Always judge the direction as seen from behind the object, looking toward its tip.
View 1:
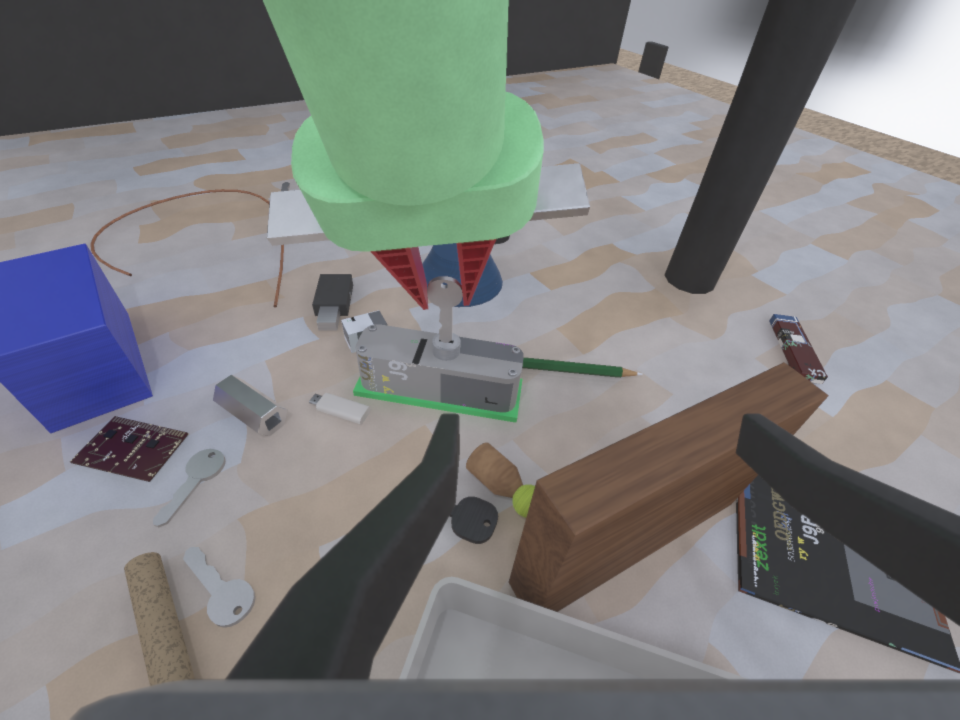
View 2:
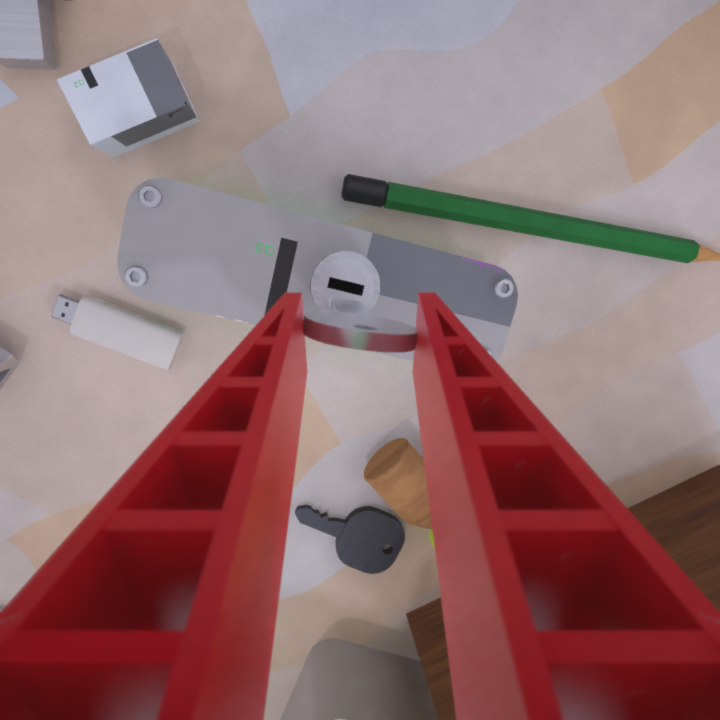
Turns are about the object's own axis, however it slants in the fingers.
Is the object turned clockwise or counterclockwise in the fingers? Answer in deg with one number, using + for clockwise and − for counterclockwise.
8
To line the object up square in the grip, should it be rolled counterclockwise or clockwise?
counterclockwise
